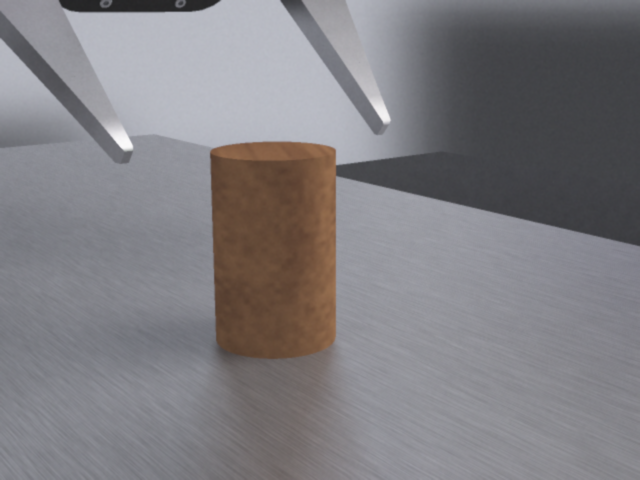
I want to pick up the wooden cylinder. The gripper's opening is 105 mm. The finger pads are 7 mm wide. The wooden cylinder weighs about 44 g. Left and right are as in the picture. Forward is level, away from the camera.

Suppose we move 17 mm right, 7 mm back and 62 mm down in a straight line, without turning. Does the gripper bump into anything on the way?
Yes.
